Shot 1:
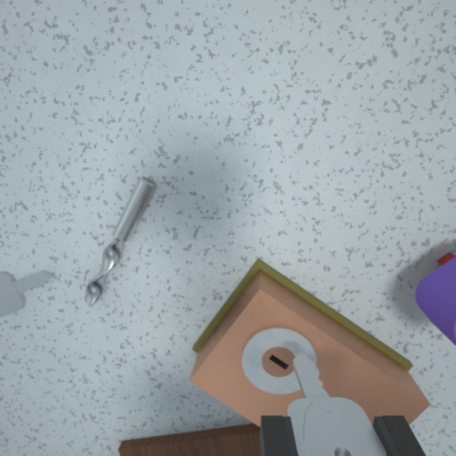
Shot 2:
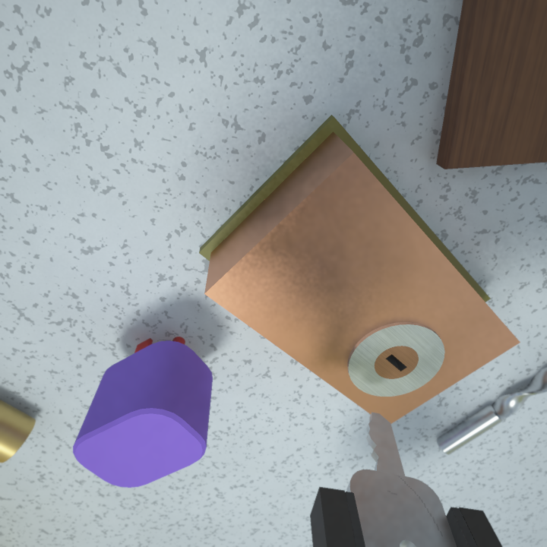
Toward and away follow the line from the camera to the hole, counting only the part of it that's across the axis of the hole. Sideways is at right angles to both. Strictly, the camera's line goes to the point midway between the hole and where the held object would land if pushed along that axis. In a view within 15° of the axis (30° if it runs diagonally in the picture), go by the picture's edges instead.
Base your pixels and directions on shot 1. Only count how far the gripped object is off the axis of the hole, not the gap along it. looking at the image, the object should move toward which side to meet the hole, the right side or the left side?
the left side

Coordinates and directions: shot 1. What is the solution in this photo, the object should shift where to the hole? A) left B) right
A

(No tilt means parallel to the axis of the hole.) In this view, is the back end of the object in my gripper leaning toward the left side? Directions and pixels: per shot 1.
No

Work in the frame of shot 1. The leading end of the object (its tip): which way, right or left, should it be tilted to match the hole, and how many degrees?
Right, 7°

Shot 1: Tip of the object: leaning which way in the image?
Left

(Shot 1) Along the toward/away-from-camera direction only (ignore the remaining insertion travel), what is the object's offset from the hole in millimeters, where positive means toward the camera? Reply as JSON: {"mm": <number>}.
{"mm": 9.6}

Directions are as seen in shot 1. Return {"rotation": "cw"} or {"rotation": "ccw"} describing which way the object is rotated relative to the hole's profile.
{"rotation": "ccw"}

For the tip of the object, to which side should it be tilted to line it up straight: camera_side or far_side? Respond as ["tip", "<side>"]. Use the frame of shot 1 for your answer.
["tip", "far_side"]

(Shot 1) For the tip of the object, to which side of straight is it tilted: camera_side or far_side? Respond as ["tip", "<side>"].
["tip", "camera_side"]
